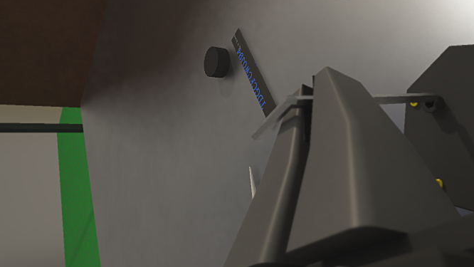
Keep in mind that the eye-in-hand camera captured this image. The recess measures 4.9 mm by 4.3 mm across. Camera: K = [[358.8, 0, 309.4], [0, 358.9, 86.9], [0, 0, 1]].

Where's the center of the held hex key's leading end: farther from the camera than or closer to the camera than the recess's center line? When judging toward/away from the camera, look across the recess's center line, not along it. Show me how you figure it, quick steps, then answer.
Tip at (432, 97), recess at (429, 103)
Gap along the axis ≈ 2.0 mm
Pushed straight in, it lands at (434, 97)
Its miss has a component of 4.5 px closer to the camera
Scale that way ≈ 1.96 px/mm
Offset = 4.5 / 1.96 = 2.3 mm
So: Closer
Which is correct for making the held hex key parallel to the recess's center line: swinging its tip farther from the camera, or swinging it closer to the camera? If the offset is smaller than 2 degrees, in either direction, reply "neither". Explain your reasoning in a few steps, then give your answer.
If it were straight, the held hex key would be seen about 29° from end-on
It's seen about 35° from end-on
Its rear end leans 35 - 29 = 6° farther from the camera, so its tip points closer to the camera
So: Farther
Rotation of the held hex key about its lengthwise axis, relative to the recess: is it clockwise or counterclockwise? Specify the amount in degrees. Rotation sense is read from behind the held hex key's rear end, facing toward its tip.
Unclear from this view: probably between 16 degrees clockwise and 13 degrees counterclockwise. I'd look again from closer, or from another side.
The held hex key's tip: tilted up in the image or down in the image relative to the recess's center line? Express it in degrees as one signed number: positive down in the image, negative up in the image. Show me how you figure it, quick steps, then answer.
Tip at (432, 97)
50 mm back along its center line: (352, 100)
If it were straight, that would be at (363, 88)
The difference has a component of 12.9 px down in the image
At about 2.66 px/mm, that's 12.9 / 2.66 = 4.8 mm
Its rear end leans asin(4.8 / 50) = 6° that way, so its tip points up in the image
So: -6
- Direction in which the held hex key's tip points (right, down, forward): [0.81, -0.01, 0.59]
